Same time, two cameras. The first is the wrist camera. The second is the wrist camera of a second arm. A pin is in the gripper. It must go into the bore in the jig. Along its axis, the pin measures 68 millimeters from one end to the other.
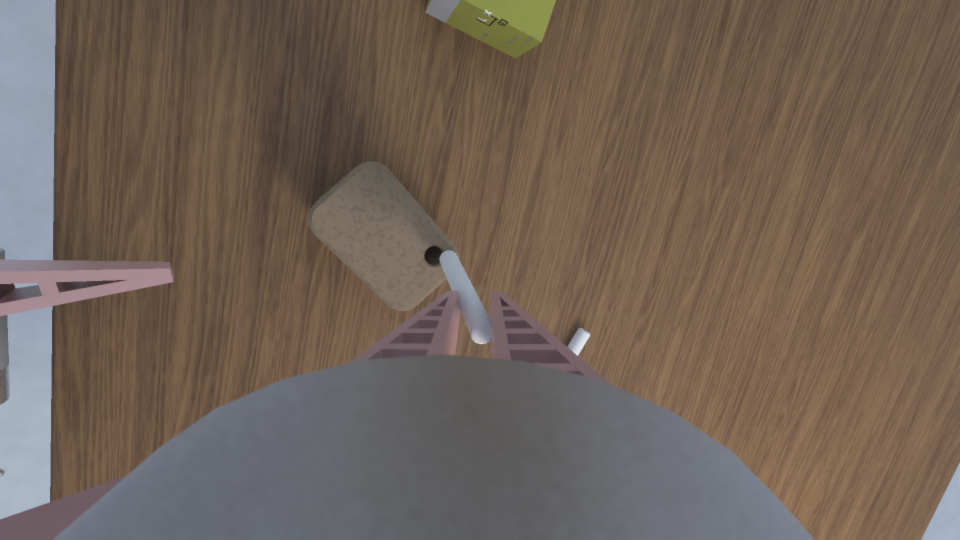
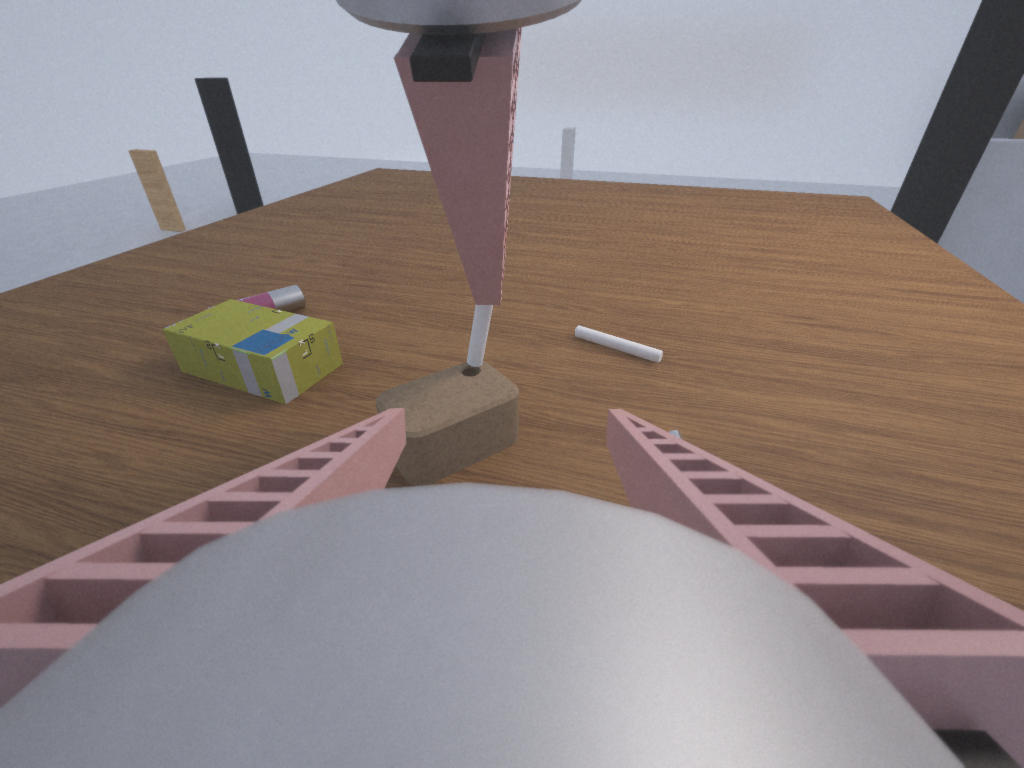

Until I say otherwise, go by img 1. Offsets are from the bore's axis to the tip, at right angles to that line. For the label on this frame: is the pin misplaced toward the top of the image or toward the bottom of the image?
Bottom
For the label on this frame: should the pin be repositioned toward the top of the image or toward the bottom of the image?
Top
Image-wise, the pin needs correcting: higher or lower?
Higher
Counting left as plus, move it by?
6.9 mm
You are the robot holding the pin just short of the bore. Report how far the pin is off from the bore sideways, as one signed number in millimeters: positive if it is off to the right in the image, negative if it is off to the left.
+6.9 mm
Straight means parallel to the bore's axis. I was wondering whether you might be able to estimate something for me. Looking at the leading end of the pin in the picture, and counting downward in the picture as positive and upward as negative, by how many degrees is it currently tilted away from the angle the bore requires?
-11°
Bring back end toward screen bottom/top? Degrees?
Toward screen top, 11°
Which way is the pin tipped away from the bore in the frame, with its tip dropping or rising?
rising
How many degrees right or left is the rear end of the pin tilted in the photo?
2° left.
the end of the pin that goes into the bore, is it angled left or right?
right
